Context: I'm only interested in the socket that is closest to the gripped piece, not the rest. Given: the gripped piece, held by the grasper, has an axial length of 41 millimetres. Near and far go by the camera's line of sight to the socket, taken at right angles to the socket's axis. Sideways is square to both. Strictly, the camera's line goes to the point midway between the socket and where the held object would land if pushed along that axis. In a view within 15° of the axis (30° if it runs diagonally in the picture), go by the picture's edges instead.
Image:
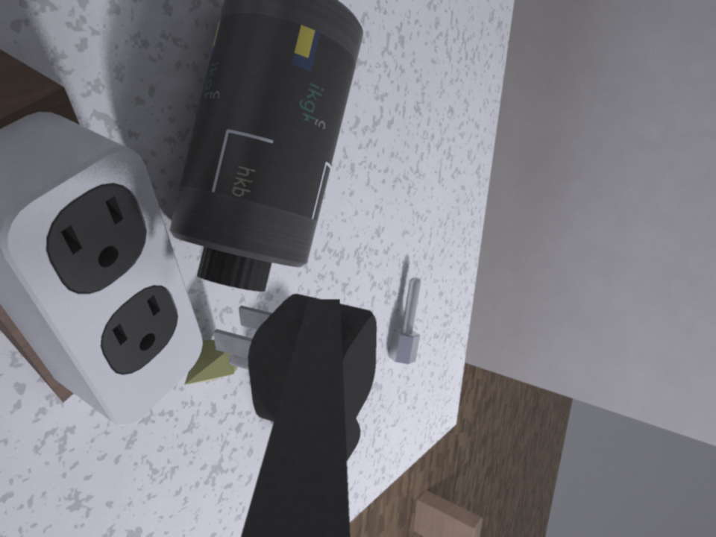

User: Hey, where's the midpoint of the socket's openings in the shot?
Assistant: (142, 330)
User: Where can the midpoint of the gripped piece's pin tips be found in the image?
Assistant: (230, 340)
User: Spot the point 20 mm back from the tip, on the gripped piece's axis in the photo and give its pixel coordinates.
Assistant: (290, 357)
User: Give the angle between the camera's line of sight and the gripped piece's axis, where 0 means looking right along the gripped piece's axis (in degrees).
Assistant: 60.2
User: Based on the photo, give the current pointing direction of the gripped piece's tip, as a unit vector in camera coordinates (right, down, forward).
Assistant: [-0.93, -0.19, 0.33]
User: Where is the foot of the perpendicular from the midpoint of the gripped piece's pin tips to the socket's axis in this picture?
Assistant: (203, 369)
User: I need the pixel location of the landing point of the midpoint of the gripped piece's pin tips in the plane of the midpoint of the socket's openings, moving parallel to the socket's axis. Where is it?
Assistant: (170, 305)
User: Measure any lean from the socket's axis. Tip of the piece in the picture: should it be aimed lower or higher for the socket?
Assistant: higher
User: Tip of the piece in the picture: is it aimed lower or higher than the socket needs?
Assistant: lower
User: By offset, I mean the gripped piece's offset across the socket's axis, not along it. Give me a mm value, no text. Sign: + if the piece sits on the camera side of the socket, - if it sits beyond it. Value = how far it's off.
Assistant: -4.0
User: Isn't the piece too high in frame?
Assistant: Yes
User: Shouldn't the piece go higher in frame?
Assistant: No
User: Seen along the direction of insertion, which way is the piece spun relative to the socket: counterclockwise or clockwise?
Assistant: It's spun clockwise.
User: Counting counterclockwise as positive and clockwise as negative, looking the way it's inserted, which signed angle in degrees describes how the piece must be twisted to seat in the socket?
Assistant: 15.0°
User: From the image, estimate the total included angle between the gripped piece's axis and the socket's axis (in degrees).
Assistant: 13.5
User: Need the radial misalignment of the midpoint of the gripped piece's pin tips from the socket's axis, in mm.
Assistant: 11.4
